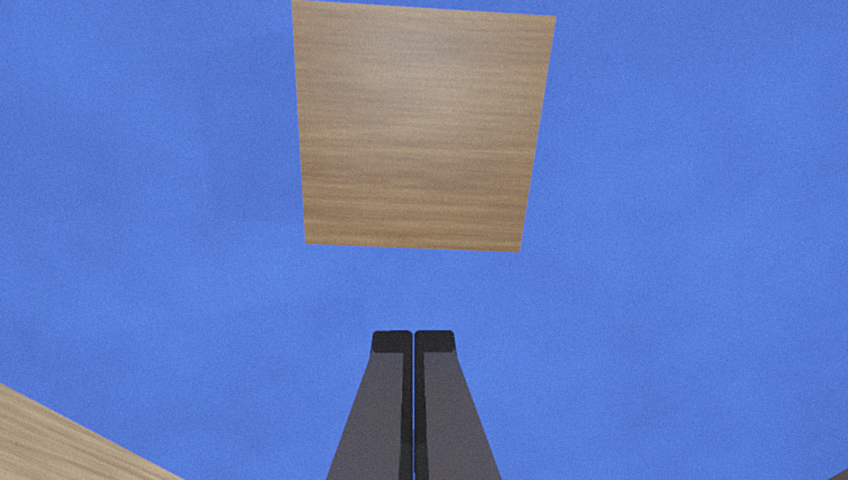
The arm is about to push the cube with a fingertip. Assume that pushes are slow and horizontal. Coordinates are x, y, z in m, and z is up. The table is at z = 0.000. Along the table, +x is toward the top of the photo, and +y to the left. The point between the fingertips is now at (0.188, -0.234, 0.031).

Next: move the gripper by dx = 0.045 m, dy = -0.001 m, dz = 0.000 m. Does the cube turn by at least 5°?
No

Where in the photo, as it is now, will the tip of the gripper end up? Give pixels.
(416, 196)

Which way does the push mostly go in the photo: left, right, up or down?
up

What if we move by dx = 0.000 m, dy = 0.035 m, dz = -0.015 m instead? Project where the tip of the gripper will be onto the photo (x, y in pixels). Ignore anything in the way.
(292, 325)
